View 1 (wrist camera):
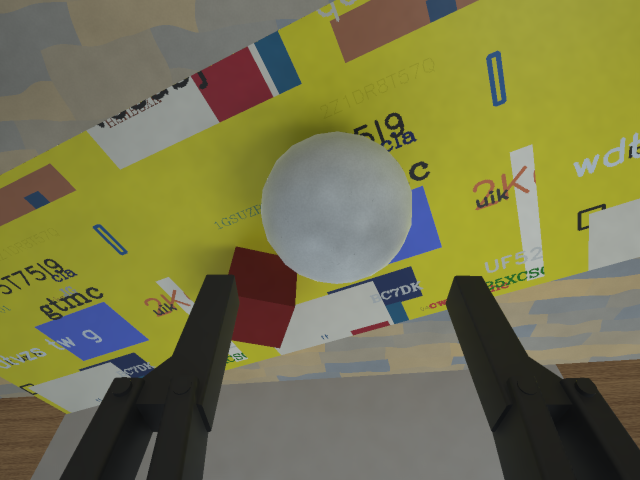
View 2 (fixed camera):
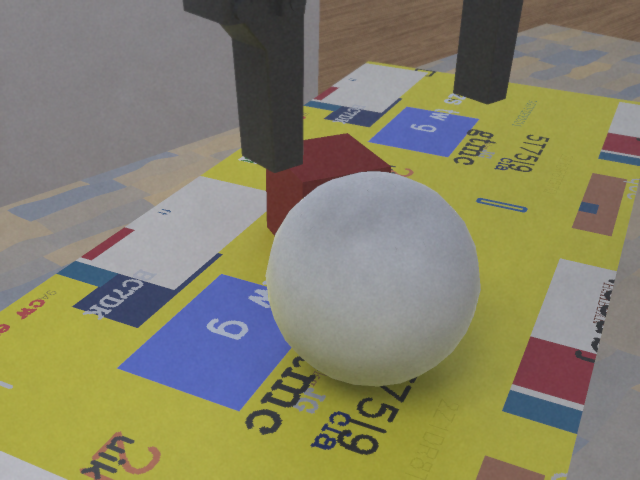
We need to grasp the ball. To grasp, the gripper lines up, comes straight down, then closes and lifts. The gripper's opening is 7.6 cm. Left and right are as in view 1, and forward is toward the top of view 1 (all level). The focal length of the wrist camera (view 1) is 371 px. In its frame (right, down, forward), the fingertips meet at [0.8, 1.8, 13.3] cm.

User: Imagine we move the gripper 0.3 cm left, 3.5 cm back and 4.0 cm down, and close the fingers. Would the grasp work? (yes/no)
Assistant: no

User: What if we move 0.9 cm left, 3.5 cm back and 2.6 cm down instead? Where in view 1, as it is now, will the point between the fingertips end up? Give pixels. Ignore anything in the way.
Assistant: [317, 302]

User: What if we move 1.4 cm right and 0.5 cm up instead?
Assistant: [386, 301]
